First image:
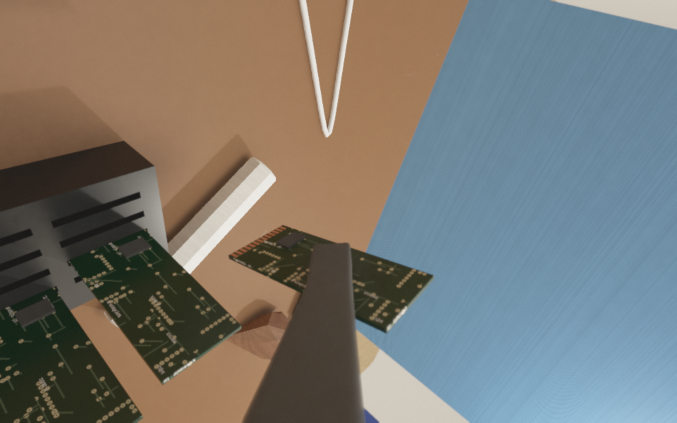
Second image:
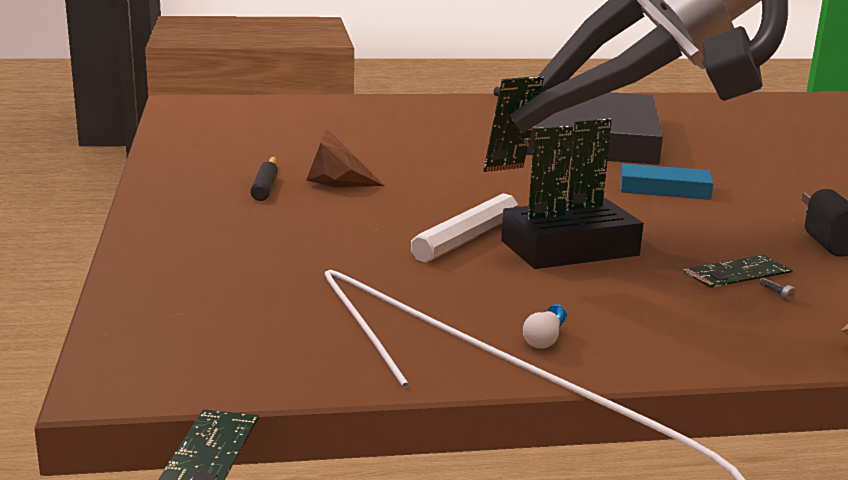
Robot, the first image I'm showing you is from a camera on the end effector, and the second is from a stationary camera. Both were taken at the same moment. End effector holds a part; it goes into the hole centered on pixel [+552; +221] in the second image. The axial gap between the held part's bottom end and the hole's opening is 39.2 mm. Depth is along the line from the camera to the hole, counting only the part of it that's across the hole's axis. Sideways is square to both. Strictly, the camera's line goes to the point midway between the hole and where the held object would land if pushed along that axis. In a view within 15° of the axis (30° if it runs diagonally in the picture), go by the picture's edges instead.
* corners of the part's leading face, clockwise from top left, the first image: (227, 255), (282, 224), (283, 228), (228, 258)
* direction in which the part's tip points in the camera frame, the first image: [-0.78, -0.21, 0.60]
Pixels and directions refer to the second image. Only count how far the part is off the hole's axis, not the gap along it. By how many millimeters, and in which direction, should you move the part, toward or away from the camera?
17.3 mm away from the camera
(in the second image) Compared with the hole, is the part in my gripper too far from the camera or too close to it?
It's too close to the camera.
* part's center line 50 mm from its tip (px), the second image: (517, 103)
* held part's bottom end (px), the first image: (257, 240)
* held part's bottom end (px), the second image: (503, 169)
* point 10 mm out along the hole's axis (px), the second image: (554, 207)
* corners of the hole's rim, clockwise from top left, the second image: (532, 222), (570, 218), (573, 219), (534, 224)
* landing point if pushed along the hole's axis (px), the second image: (499, 226)
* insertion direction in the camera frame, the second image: [-0.03, 0.93, 0.38]
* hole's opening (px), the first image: (105, 228)
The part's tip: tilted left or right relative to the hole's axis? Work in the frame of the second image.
left
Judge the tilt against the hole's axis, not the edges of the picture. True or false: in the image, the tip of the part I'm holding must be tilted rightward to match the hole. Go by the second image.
True
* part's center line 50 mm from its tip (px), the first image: (361, 281)
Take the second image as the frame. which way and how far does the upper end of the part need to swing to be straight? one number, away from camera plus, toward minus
+17°
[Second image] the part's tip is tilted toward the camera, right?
no
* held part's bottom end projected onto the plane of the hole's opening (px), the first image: (199, 193)
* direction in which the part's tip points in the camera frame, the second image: [-0.13, 0.76, 0.64]
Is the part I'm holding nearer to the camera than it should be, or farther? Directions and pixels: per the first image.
It's farther than it should be.
